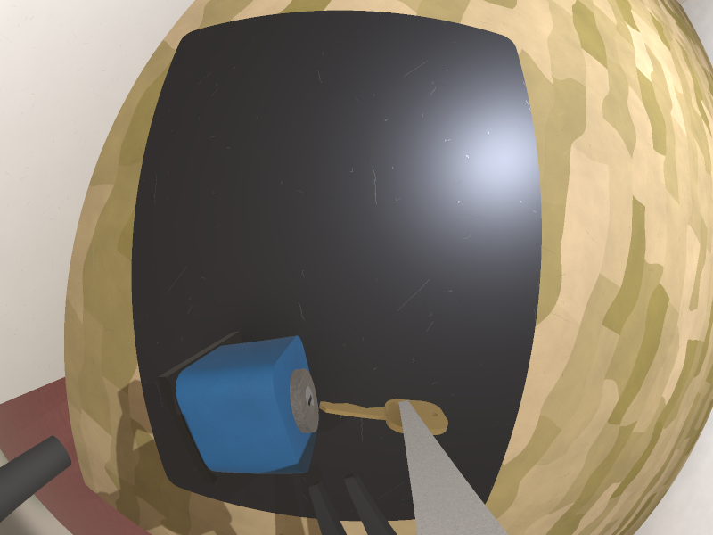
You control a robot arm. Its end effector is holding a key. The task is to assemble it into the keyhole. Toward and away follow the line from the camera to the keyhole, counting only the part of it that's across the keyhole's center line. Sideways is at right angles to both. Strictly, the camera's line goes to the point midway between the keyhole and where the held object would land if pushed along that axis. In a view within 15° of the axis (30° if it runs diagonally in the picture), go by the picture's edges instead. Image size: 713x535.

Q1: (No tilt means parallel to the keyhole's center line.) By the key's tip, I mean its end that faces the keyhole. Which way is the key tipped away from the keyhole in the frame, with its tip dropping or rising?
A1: rising
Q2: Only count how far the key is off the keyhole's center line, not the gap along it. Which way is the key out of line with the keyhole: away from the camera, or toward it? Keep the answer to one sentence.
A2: It is out of line toward the camera.
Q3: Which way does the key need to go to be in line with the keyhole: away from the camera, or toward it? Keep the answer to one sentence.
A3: It needs to go away from the camera.
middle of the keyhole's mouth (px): (310, 400)
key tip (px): (319, 404)
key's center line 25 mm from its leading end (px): (378, 413)
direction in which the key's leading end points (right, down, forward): [-0.99, -0.15, 0.00]
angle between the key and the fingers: 90°
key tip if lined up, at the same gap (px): (325, 398)
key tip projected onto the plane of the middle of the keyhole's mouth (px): (302, 406)
